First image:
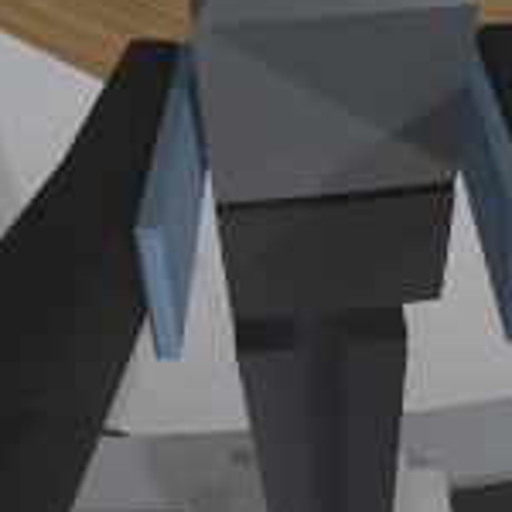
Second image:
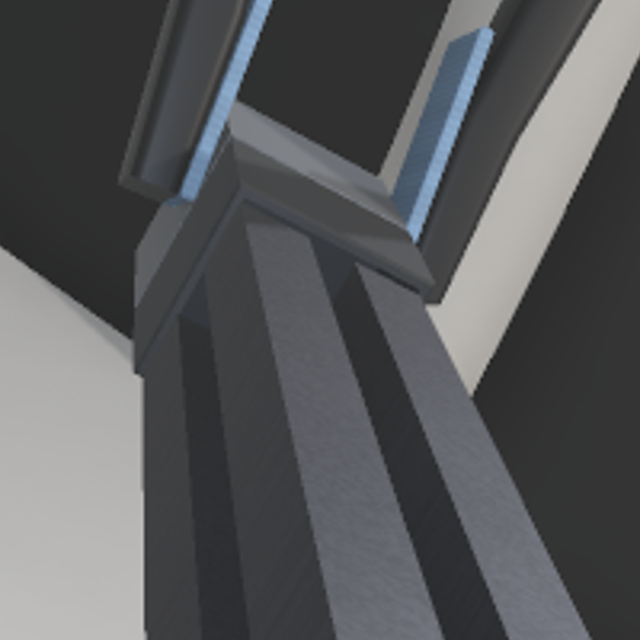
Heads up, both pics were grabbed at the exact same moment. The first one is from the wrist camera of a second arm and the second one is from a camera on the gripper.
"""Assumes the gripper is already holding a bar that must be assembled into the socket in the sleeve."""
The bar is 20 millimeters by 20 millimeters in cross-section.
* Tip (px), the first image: (312, 276)
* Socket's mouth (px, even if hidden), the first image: (324, 230)
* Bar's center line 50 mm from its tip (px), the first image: (322, 436)
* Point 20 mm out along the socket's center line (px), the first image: (326, 314)
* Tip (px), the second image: (281, 336)
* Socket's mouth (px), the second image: (285, 329)
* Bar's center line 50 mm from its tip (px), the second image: (335, 558)
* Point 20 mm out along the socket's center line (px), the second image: (300, 396)
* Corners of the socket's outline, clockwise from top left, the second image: (244, 197), (420, 289), (323, 453), (148, 368)
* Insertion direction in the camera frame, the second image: [-0.16, -0.34, 0.93]
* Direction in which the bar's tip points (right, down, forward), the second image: [-0.17, -0.34, 0.92]
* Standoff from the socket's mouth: 0.0081 m
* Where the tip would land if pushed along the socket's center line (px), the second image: (276, 311)
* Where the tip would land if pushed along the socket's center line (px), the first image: (311, 240)
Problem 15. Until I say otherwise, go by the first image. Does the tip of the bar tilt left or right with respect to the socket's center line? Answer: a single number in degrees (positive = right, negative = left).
-1
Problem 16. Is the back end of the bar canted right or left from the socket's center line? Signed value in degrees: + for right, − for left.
1
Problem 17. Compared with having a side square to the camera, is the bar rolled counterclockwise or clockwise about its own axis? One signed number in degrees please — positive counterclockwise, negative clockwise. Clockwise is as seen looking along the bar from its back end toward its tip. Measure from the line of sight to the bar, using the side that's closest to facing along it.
-4
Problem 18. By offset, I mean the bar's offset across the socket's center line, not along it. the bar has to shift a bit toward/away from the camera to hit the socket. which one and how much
away, 1.4 mm
